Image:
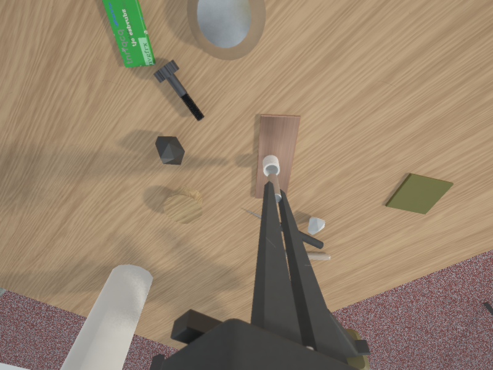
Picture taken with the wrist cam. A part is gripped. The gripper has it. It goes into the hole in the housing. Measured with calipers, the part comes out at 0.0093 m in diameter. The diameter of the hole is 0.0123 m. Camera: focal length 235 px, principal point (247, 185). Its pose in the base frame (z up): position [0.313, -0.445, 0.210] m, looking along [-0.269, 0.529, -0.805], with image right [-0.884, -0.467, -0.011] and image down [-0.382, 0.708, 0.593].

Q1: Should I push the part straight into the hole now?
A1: Yes. It's lined up and straight, so guide it straight in.
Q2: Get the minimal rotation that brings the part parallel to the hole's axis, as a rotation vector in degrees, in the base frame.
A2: [-2, 0, 0]
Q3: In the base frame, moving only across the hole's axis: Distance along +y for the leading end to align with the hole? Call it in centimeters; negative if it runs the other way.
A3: 0.00
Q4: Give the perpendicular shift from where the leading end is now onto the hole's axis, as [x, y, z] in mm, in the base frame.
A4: [-0.4, 0.0, 0.0]
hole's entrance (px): (271, 170)
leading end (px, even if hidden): (272, 177)
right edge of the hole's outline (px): (278, 169)
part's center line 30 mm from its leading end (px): (275, 197)
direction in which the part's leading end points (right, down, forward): [0.00, -0.56, 0.83]
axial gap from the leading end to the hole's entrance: 1.18 cm
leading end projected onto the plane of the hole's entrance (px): (271, 170)
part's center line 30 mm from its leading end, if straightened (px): (274, 198)
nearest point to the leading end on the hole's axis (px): (272, 177)
